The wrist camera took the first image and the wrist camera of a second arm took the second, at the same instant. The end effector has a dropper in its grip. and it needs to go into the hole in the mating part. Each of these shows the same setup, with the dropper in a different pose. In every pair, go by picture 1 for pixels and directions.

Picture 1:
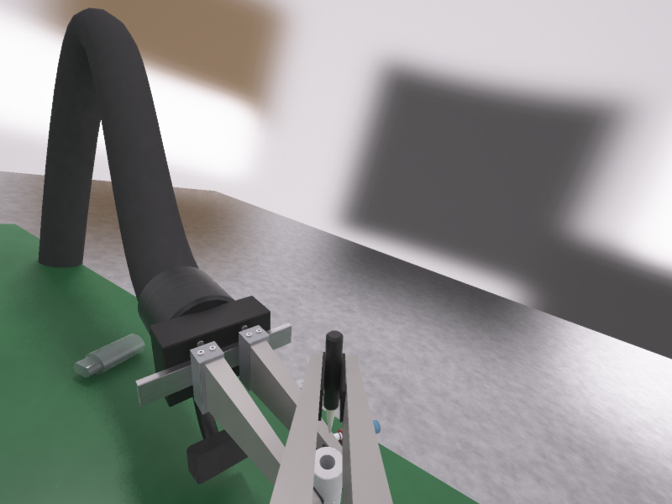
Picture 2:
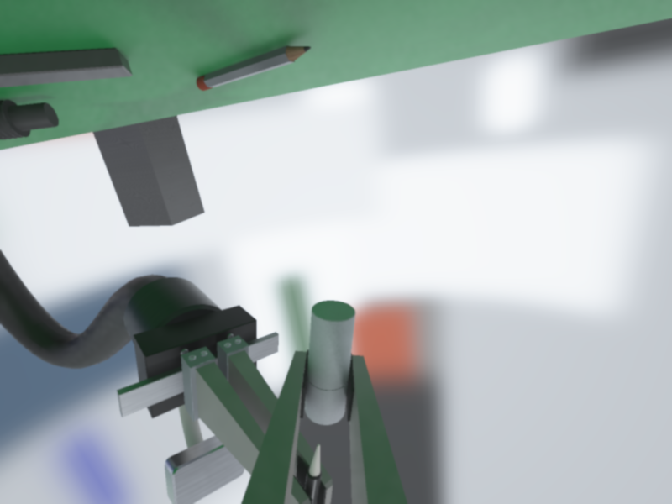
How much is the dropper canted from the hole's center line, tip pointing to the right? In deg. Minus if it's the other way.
2
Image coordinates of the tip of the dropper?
(329, 432)
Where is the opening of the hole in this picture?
(327, 461)
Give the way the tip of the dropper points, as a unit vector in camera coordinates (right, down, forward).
[-0.04, 0.92, 0.38]

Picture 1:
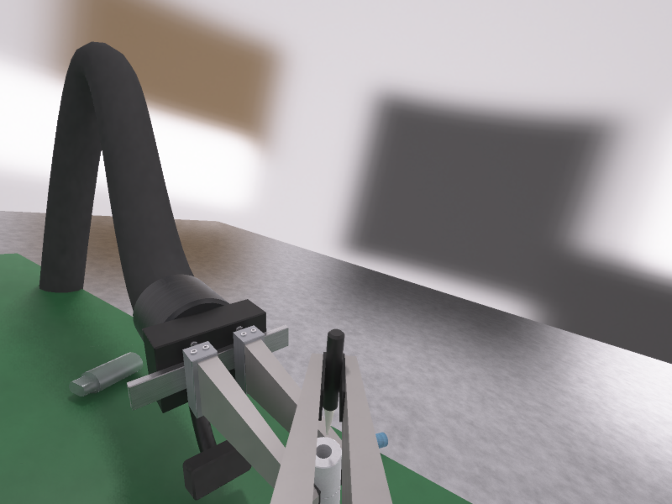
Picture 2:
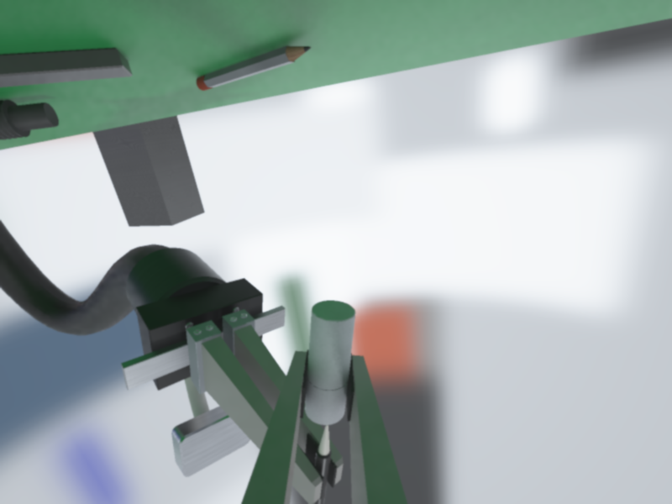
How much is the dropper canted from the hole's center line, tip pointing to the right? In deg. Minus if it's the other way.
-3
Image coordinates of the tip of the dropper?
(327, 434)
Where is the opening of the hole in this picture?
(323, 451)
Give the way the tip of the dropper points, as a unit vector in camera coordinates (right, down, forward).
[-0.08, 0.94, 0.34]

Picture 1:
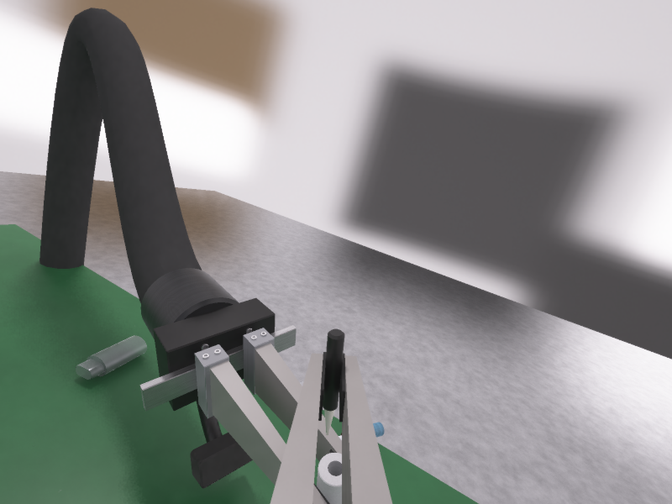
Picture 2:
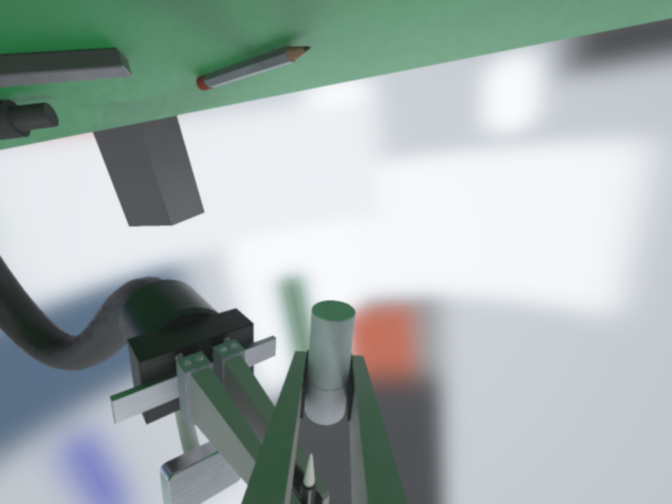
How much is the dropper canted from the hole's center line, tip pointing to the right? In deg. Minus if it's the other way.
0
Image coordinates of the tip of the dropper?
(327, 434)
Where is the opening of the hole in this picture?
(335, 468)
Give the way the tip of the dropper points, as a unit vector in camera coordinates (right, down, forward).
[-0.08, 0.94, 0.34]

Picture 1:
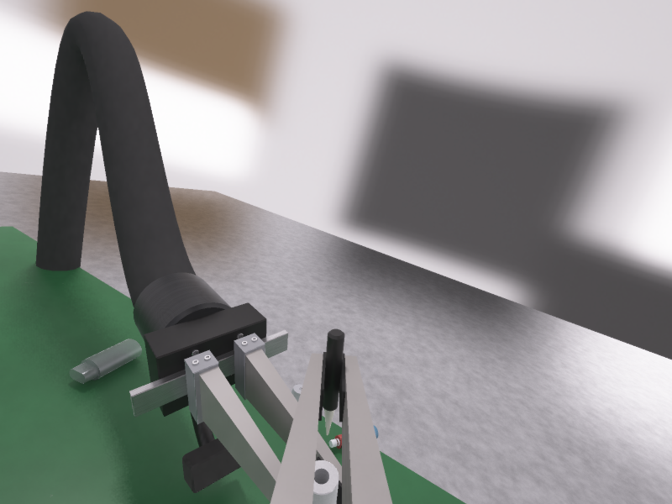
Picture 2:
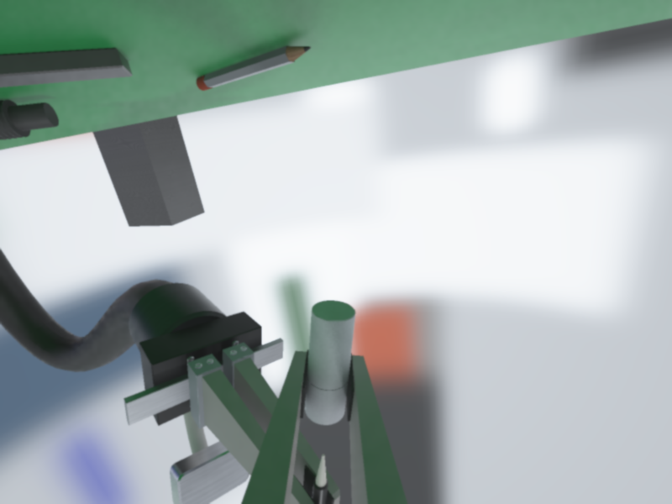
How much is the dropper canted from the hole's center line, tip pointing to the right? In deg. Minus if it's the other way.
0
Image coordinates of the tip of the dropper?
(327, 434)
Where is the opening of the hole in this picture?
(321, 476)
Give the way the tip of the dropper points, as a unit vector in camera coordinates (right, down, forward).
[-0.08, 0.94, 0.34]

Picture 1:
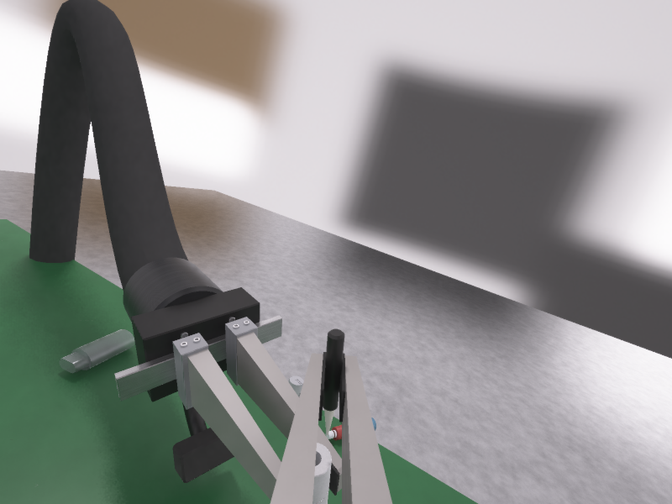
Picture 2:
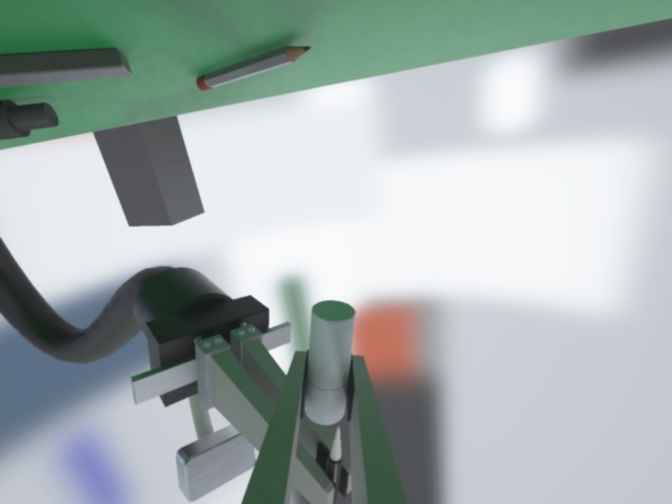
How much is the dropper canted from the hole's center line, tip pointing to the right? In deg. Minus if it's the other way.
0
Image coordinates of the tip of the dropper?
(327, 434)
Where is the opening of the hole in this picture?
(313, 458)
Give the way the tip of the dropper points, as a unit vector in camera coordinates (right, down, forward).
[-0.08, 0.94, 0.34]

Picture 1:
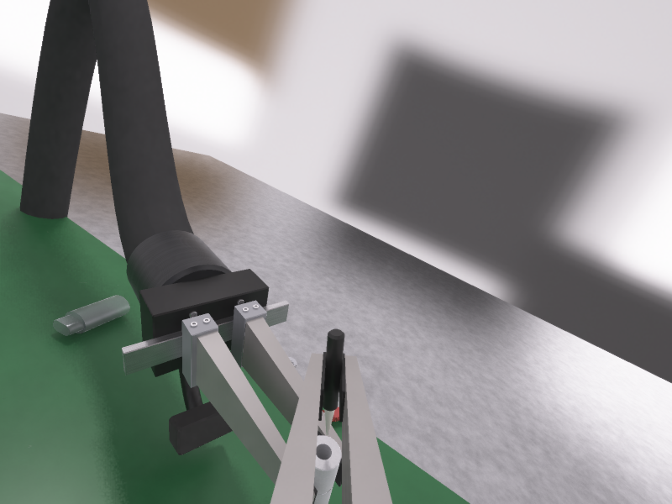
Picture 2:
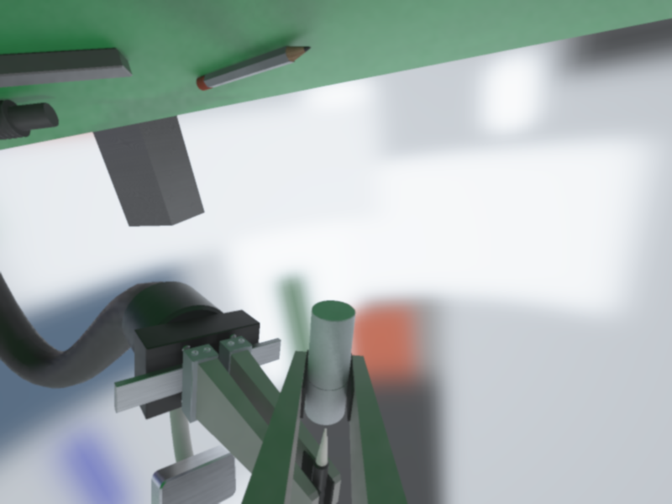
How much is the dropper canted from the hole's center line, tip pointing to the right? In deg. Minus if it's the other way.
7
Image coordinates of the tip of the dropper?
(327, 434)
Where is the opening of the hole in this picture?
(323, 451)
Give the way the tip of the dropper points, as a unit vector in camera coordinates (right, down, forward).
[-0.08, 0.94, 0.34]
